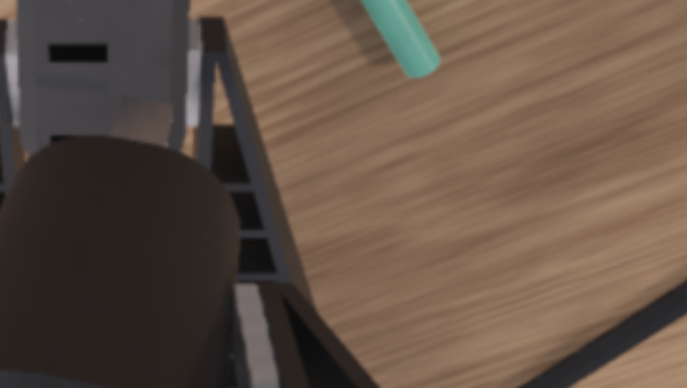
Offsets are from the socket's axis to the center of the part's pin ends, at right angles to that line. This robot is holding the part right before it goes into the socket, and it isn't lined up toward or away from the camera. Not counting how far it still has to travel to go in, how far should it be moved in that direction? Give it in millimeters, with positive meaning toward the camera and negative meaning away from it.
+4.6 mm
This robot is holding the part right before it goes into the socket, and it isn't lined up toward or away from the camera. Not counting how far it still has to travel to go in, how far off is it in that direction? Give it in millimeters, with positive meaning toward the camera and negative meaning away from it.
-4.6 mm
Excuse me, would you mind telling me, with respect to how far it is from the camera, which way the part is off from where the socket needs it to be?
Too far from the camera
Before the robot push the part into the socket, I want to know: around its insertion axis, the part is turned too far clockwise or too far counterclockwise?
Too far clockwise
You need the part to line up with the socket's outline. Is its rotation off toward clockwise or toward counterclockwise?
It's off toward clockwise.
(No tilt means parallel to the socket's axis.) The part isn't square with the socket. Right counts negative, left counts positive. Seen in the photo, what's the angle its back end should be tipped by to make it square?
-7.9°
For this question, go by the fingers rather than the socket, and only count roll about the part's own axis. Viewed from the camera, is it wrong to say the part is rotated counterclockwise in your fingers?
Yes
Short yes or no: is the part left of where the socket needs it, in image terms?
No
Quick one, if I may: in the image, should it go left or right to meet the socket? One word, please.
left
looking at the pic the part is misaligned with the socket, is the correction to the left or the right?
to the left
